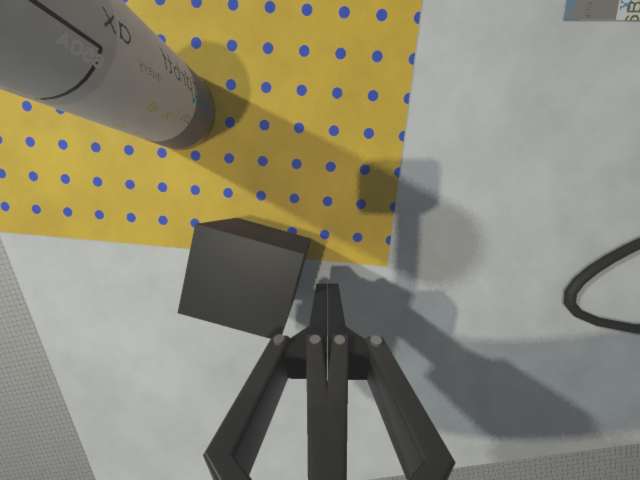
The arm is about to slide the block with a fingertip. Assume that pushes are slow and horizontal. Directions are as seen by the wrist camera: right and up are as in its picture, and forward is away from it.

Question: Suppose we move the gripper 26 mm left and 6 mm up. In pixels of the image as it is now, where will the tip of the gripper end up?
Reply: (283, 286)

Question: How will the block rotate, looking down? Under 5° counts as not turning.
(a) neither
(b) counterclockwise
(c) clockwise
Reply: a

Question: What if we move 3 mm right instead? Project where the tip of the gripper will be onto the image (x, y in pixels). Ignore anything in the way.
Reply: (331, 295)

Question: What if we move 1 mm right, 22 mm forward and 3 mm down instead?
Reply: (327, 292)
